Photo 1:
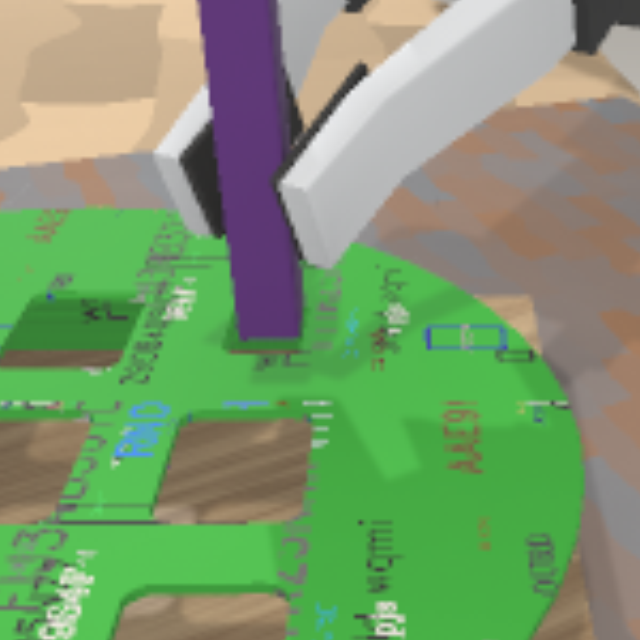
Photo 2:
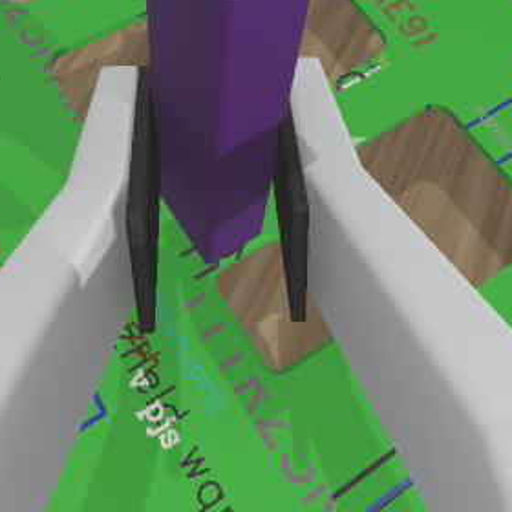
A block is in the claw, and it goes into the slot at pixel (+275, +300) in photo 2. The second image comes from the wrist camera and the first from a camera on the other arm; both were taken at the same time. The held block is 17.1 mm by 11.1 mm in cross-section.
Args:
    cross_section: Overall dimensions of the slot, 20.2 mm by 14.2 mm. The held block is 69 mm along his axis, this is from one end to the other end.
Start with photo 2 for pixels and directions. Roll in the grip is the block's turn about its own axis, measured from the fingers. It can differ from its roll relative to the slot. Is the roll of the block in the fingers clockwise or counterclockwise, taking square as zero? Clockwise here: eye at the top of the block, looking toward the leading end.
Counterclockwise
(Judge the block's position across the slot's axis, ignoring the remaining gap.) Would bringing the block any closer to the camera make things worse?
No
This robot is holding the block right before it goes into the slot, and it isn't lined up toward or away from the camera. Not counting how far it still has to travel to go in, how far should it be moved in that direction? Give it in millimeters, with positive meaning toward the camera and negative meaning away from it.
+11.4 mm
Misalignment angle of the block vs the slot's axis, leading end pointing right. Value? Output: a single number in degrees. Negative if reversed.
-2
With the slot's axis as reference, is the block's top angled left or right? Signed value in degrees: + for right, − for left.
2
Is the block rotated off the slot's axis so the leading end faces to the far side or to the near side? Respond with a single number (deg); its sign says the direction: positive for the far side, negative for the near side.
1
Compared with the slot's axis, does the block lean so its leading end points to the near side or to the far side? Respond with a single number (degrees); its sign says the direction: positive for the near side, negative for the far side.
-1
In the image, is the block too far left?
Yes
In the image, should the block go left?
No
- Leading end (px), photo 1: [272, 319]
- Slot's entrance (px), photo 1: [267, 328]
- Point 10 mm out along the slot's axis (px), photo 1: [264, 283]
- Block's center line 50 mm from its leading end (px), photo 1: [243, 44]
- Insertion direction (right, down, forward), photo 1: [-0.03, 0.83, 0.55]
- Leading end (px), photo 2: [208, 208]
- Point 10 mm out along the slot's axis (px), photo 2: [279, 279]
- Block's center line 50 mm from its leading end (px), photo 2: [220, 35]
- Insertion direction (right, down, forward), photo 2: [-0.07, 0.56, 0.83]
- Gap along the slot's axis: 10.4 mm
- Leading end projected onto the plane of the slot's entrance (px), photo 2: [208, 233]
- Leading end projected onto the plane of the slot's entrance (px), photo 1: [276, 368]
